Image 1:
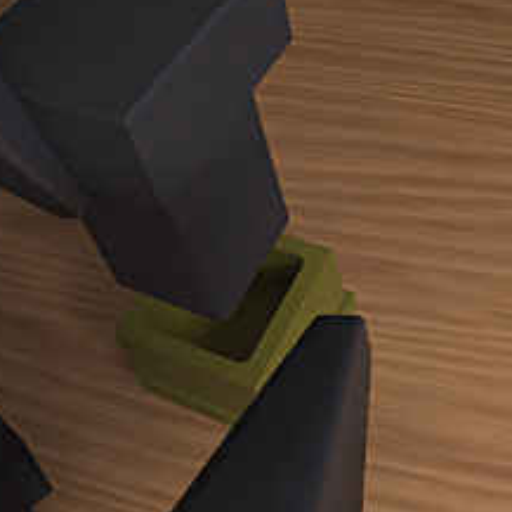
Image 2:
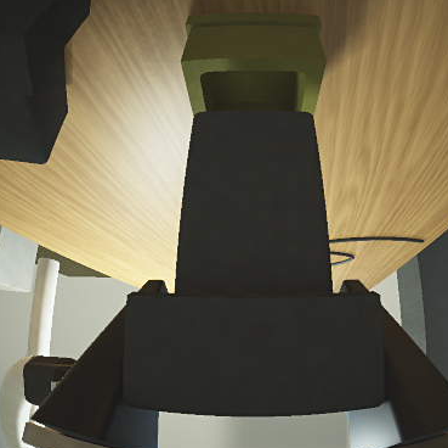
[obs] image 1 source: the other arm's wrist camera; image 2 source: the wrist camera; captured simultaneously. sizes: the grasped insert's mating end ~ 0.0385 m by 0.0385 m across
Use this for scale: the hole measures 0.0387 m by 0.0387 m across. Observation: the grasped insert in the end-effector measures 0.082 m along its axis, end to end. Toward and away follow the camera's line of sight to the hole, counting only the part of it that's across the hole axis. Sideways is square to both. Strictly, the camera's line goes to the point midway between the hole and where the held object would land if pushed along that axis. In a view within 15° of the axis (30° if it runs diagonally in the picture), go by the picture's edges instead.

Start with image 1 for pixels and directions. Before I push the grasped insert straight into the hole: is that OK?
Yes. It's lined up and straight, so guide it straight in.
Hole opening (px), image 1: (221, 290)
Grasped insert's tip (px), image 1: (202, 247)
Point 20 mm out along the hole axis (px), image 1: (202, 249)
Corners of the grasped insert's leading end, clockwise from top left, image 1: (182, 180), (293, 213), (225, 325), (112, 281)
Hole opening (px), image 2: (253, 107)
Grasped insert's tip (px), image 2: (253, 147)
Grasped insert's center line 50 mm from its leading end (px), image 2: (253, 286)
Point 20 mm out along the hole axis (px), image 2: (253, 145)
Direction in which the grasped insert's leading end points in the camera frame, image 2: [0.00, -0.95, 0.32]
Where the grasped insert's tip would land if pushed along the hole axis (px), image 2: (253, 107)
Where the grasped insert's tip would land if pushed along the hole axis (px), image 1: (221, 290)

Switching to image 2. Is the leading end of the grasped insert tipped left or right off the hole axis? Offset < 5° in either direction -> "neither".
neither
